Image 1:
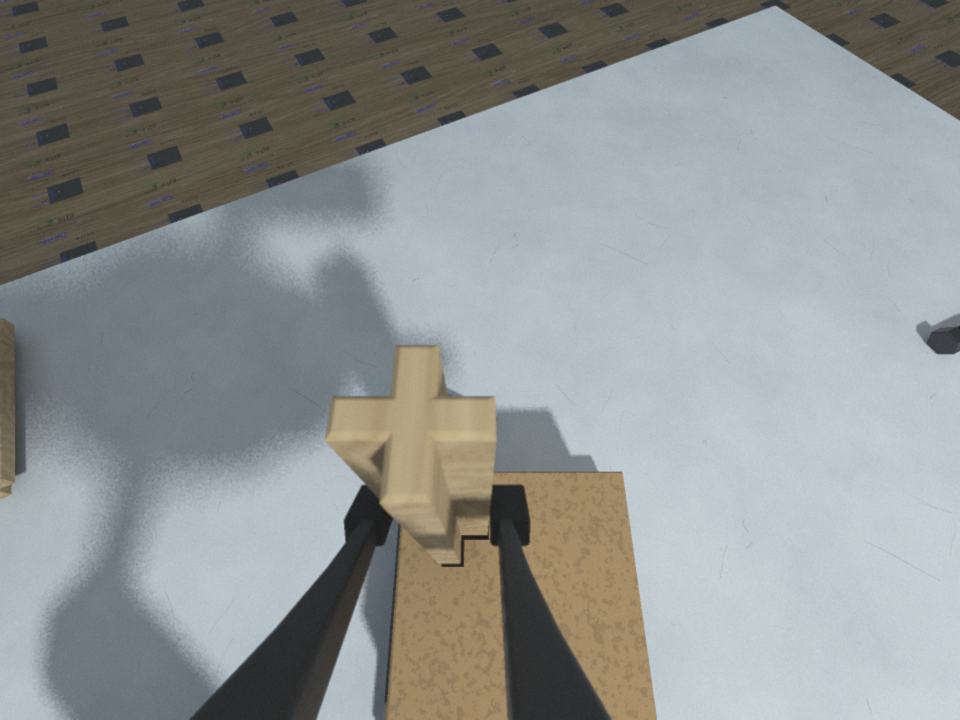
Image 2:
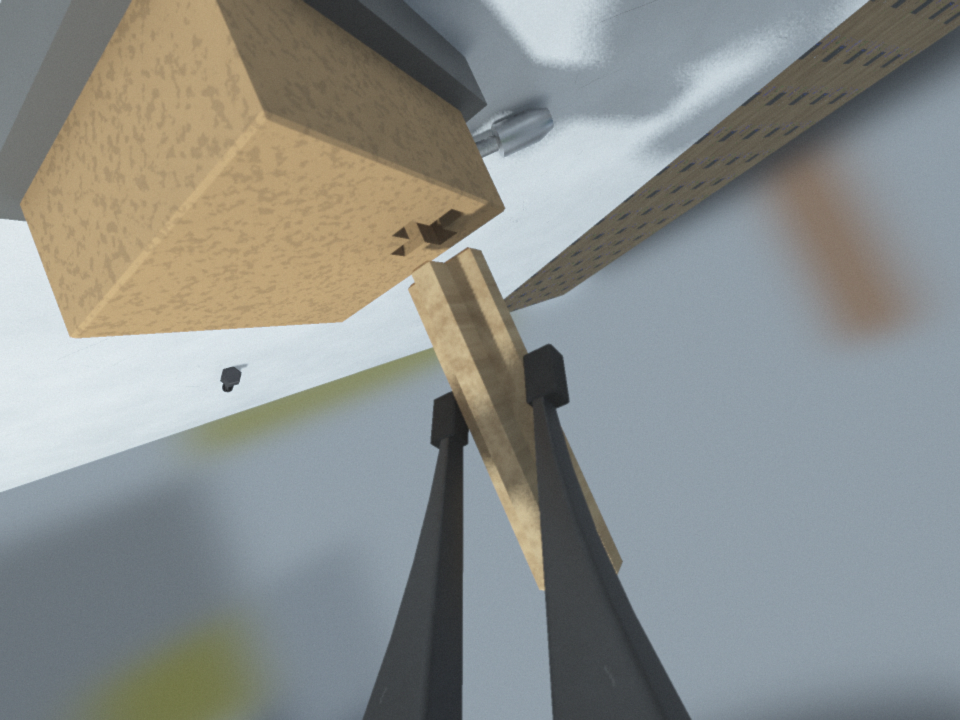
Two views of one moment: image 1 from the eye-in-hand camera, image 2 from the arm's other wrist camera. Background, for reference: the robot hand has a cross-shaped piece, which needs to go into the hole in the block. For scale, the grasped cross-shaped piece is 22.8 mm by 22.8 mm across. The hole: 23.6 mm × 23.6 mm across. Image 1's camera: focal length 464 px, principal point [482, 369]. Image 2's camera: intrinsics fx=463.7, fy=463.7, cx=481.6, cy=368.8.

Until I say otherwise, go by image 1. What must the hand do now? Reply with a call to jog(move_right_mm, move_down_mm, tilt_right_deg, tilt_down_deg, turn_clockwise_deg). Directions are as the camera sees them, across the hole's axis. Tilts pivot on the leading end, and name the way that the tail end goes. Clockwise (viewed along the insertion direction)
jog(0.3, -0.2, 0, 0, 0)
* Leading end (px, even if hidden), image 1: [450, 524]
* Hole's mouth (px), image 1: [453, 528]
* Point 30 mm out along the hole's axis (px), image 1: [447, 512]
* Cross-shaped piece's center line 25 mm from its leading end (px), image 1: [445, 509]
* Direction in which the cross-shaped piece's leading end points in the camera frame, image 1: [0.00, 0.46, 0.89]
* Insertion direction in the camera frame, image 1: [0.00, 0.46, 0.89]
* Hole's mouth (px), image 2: [426, 234]
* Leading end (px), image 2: [442, 267]
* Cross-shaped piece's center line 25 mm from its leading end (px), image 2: [478, 348]
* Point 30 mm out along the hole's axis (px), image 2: [470, 330]
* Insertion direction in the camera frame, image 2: [-0.41, -0.91, 0.08]
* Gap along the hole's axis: 10.6 mm
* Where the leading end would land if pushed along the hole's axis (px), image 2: [427, 233]
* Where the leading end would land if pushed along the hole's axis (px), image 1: [452, 529]
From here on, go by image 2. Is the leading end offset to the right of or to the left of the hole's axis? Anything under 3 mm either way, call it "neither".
neither
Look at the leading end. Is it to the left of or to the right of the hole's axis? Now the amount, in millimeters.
0.2 mm right
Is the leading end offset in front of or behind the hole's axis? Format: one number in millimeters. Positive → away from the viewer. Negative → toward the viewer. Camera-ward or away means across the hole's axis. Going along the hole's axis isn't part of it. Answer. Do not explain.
-0.3
